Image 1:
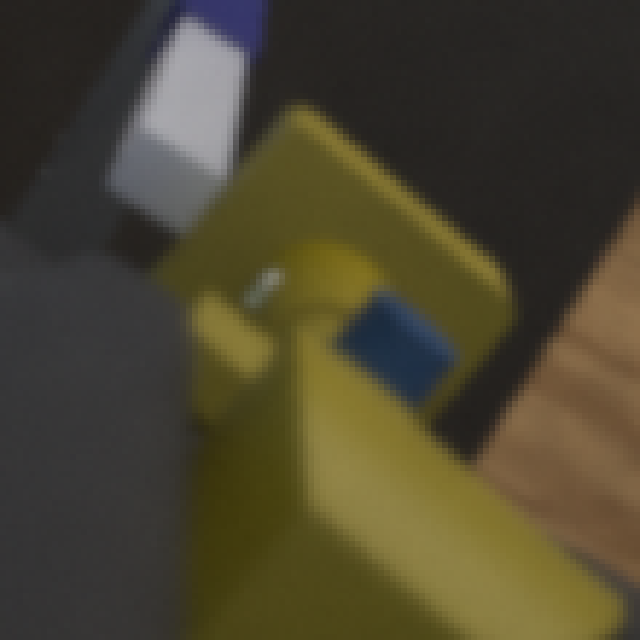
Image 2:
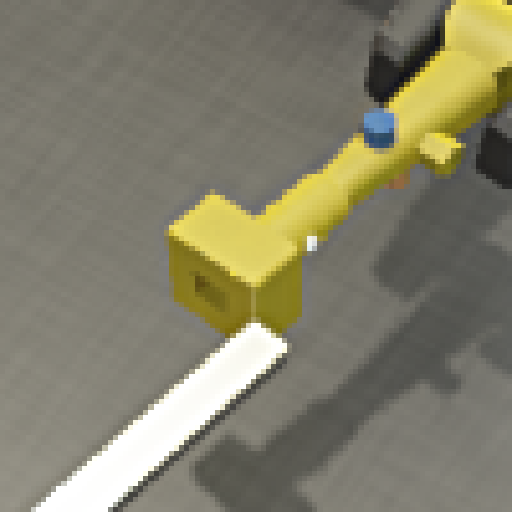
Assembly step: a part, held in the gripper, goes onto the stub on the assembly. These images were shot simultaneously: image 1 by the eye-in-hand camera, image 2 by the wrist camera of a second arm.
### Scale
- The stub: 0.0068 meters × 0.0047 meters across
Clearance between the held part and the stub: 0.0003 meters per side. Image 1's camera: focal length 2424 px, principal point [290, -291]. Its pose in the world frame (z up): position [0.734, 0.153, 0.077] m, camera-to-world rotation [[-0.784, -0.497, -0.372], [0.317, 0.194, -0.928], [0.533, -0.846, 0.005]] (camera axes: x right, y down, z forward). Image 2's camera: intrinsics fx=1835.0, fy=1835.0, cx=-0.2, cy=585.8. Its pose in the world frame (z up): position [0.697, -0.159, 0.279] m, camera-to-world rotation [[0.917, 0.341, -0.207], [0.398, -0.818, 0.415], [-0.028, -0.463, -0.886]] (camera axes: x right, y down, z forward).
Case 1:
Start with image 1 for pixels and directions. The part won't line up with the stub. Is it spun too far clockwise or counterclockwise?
It's spun 8° too far clockwise.
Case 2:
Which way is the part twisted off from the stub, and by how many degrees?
Clockwise, 8°
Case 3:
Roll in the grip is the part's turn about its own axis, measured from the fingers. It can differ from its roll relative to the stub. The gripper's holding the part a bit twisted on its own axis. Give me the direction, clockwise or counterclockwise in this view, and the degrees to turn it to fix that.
Counterclockwise, 8°
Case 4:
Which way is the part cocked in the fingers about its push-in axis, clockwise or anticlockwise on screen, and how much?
clockwise, 8°
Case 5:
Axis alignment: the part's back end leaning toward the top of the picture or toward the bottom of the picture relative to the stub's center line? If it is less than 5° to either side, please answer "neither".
neither
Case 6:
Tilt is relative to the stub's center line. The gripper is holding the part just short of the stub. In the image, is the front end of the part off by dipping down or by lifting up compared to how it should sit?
down
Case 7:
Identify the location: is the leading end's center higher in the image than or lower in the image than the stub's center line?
Lower
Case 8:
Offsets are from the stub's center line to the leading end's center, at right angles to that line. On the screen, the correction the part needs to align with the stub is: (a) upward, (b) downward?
(a) upward
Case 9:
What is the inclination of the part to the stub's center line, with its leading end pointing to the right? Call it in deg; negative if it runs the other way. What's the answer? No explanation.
0
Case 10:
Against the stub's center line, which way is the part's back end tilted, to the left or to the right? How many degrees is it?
0°
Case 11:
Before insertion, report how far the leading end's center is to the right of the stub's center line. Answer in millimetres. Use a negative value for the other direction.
+10.7
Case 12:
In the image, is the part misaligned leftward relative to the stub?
No
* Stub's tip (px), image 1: [165, 182]
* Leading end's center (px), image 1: [323, 283]
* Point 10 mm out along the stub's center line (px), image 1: [156, 212]
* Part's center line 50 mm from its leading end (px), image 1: [326, 498]
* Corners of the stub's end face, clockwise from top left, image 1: [141, 126], [226, 180], [189, 239], [104, 185]
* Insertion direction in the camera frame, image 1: [0.00, 0.01, 1.00]
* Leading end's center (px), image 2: [210, 294]
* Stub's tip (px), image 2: [269, 343]
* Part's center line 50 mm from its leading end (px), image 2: [425, 116]
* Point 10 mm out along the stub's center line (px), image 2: [313, 305]
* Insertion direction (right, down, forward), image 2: [-0.71, 0.63, -0.31]
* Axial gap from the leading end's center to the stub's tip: 0.5 mm
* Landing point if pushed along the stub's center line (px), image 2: [208, 295]
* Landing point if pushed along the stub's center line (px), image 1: [323, 281]
